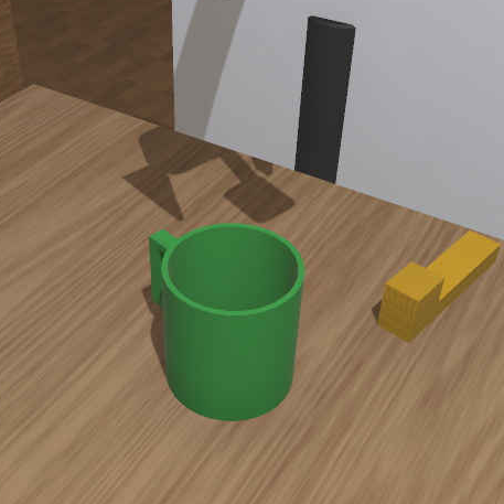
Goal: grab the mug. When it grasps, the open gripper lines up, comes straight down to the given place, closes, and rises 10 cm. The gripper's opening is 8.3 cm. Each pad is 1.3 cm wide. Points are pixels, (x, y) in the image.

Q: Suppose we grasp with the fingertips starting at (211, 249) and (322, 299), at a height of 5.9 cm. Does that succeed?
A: No
